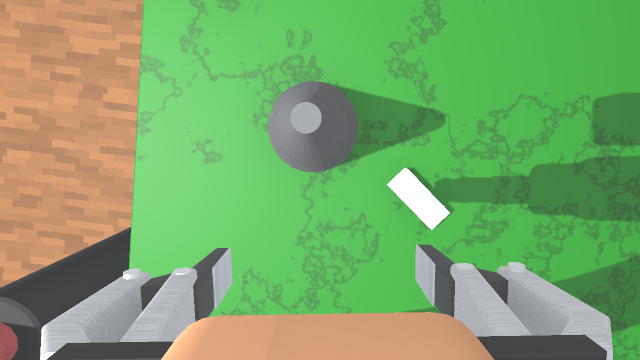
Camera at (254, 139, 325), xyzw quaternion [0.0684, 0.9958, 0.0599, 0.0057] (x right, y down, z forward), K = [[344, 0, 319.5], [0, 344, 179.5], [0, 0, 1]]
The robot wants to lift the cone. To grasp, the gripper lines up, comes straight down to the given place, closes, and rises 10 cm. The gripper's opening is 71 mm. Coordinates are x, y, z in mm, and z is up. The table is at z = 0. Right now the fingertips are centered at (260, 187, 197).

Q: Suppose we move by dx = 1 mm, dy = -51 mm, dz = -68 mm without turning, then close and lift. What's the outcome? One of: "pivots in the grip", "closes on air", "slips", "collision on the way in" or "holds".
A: holds
